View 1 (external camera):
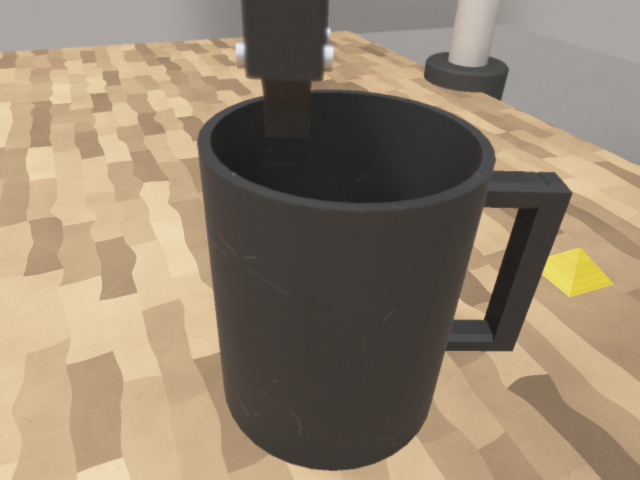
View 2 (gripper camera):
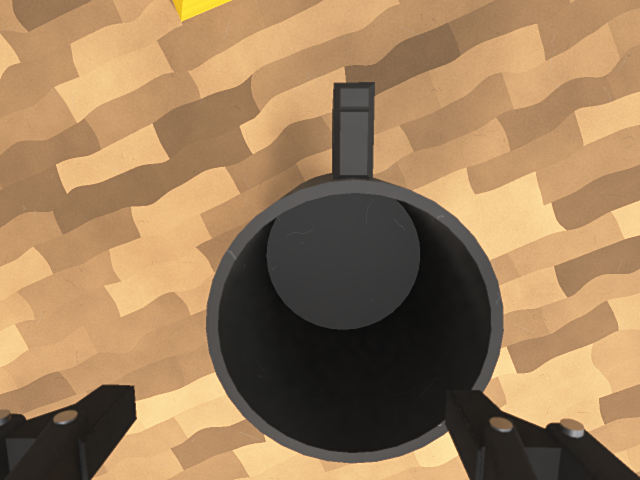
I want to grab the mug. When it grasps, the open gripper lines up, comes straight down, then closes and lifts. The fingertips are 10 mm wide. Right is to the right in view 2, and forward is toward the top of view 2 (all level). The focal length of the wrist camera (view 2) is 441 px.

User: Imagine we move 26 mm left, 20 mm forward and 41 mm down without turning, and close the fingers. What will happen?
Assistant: It's held firmly, and lifts cleanly.

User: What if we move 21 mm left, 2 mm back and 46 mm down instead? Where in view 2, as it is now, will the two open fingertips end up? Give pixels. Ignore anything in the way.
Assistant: (132, 339) and (354, 342)
